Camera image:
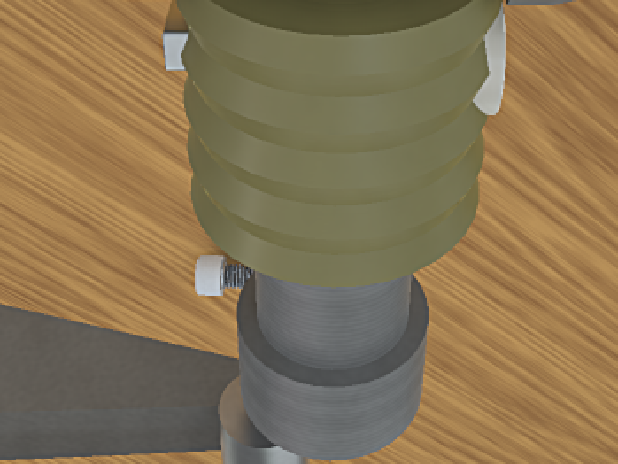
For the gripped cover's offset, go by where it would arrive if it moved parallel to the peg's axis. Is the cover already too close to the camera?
No
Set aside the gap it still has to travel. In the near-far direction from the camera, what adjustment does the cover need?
Move it nearer the camera.
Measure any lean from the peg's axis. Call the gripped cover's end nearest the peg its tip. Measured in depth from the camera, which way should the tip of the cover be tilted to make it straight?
Away from the camera
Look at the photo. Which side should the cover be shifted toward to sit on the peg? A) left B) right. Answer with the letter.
A
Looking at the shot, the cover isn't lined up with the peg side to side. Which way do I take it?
Left
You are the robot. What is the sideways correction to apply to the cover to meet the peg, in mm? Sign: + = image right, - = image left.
-5.9 mm
